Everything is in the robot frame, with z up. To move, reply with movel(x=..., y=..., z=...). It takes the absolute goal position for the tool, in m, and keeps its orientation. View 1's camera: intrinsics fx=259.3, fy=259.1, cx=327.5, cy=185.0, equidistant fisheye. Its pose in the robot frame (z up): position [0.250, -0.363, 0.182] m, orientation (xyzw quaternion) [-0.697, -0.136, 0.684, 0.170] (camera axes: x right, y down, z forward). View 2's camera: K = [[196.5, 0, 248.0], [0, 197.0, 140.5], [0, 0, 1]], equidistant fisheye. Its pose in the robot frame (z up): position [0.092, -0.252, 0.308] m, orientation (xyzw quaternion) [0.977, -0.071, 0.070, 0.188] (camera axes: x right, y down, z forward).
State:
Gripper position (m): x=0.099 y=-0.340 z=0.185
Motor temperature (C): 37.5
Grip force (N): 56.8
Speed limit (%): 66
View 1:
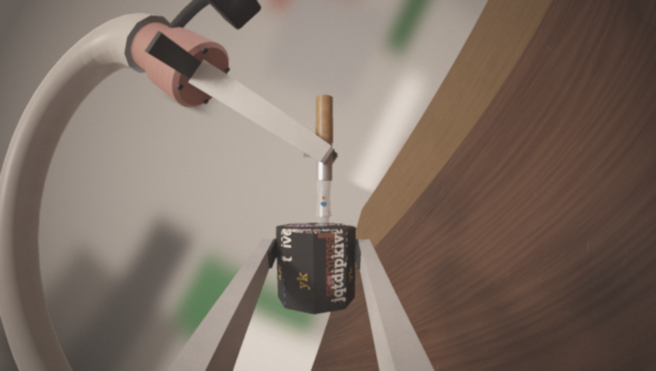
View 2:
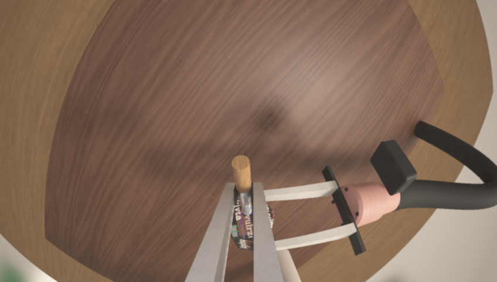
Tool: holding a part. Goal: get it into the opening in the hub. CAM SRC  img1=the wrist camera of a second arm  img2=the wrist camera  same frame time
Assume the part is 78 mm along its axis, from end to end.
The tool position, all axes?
x=0.099 y=-0.340 z=0.185
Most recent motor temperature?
37.5 C
